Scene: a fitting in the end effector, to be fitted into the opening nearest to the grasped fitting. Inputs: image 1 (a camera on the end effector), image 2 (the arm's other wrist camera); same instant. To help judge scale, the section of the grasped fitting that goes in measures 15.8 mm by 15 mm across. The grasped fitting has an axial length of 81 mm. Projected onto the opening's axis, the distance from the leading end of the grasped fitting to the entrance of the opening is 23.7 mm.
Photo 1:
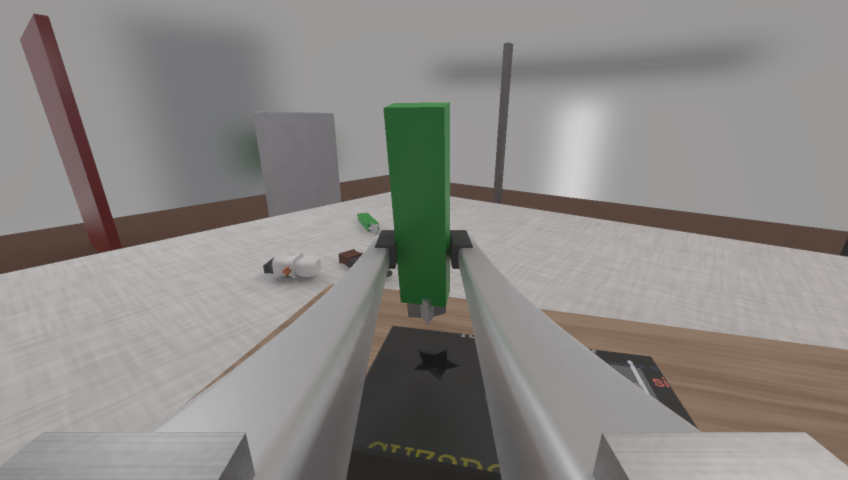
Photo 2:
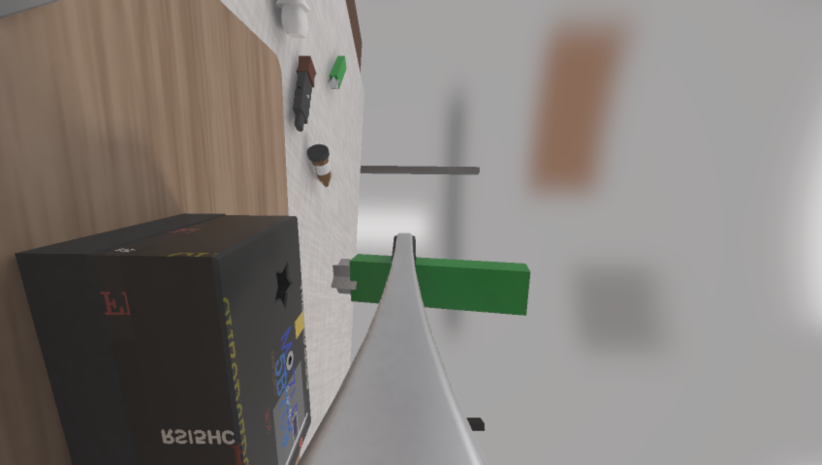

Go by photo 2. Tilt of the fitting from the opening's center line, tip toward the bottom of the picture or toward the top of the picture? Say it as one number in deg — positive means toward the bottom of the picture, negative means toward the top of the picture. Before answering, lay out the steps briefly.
Tip at (337, 275)
50 mm back along its center line: (449, 283)
If it were straight, that would be at (449, 277)
The difference has a component of 6.5 px toward the bottom of the picture
At about 2.32 px/mm, that's 6.5 / 2.32 = 2.8 mm
Its tail end leans asin(2.8 / 50) = 3° that way, so its tip points toward the top of the picture
Answer: -3
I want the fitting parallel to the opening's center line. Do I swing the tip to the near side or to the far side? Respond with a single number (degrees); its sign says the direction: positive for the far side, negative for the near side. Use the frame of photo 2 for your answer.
-9
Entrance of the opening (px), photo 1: (435, 361)
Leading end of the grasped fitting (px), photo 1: (426, 311)
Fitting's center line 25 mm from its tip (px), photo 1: (424, 261)
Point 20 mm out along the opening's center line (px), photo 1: (436, 322)
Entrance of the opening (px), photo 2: (283, 285)
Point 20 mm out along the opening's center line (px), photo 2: (328, 286)
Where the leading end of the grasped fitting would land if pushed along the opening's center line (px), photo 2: (284, 275)
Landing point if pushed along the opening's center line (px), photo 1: (426, 358)
